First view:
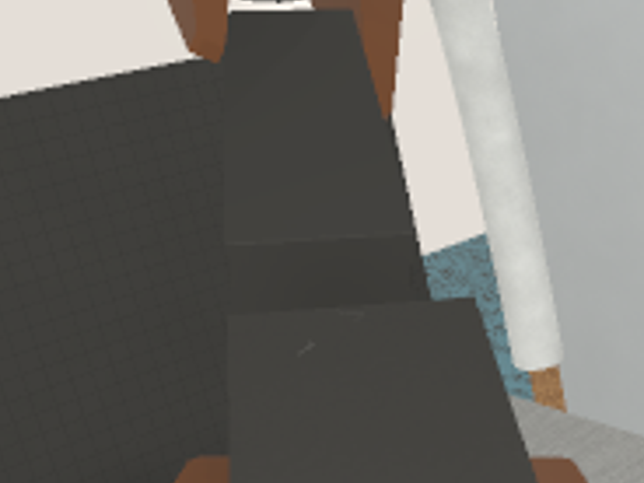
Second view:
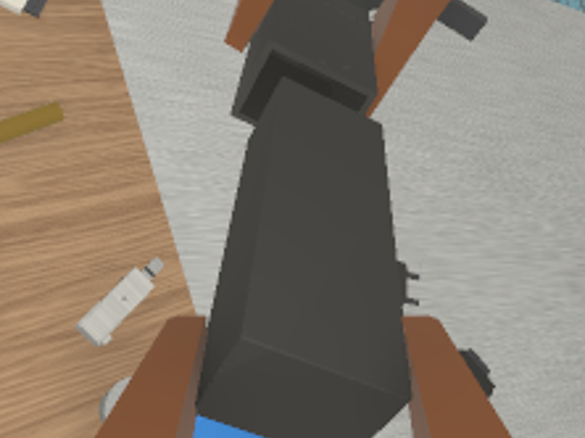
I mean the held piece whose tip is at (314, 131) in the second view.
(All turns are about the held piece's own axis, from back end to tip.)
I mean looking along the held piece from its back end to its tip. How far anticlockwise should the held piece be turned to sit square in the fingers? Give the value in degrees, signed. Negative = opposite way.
+27
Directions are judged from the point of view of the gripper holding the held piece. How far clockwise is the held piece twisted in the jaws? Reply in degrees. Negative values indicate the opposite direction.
+27
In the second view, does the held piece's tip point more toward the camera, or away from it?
away
